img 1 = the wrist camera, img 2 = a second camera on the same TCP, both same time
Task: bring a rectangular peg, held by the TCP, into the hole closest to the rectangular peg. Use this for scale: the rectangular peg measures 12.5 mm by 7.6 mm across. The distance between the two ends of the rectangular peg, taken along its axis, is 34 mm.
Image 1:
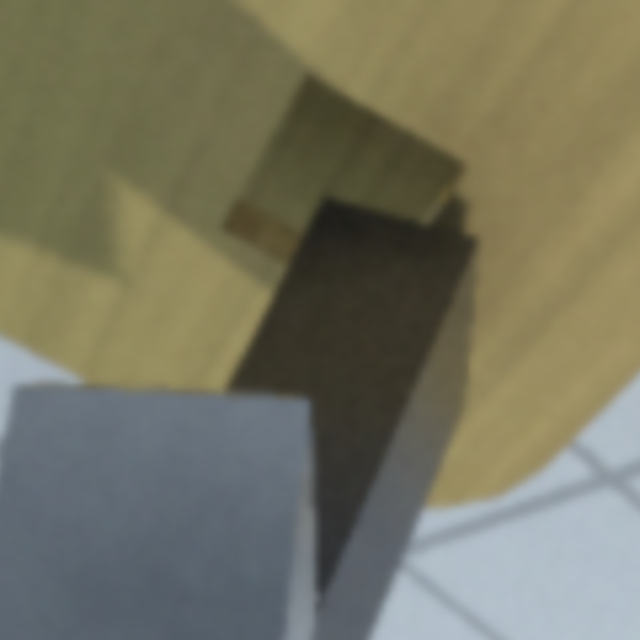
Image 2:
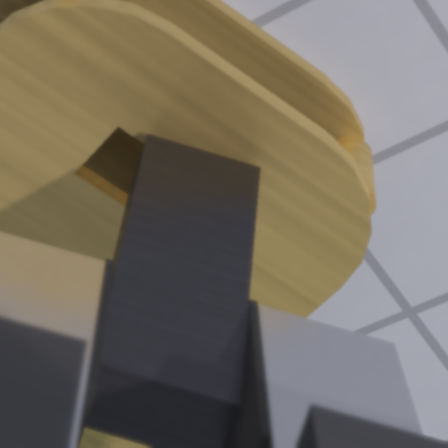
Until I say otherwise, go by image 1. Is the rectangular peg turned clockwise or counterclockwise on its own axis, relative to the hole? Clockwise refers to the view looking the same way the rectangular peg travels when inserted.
Counterclockwise
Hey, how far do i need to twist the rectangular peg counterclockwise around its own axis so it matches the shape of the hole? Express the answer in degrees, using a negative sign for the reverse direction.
-21.6
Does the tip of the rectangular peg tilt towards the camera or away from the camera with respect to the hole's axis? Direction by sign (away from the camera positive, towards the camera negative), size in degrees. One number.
1.5
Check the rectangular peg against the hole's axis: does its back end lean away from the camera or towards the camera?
Towards
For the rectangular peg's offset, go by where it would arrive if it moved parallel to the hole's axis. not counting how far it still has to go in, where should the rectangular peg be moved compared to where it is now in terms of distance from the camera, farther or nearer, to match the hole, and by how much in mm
nearer, 4 mm
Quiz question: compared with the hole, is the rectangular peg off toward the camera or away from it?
Away from it
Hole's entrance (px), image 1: (338, 198)
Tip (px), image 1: (398, 305)
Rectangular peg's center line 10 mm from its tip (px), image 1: (326, 463)
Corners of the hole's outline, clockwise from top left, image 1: (306, 71), (470, 165), (367, 309), (219, 228)
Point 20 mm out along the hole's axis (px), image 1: (169, 538)
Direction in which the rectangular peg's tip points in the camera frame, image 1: [0.30, -0.75, 0.59]
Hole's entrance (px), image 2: (144, 182)
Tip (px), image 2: (194, 177)
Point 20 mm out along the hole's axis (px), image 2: (121, 309)
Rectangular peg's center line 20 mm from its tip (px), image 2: (173, 304)
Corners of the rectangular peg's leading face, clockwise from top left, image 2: (147, 133), (260, 167), (239, 220), (129, 187)
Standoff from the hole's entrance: 1 mm
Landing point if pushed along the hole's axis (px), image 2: (195, 169)
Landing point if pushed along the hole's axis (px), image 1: (407, 283)
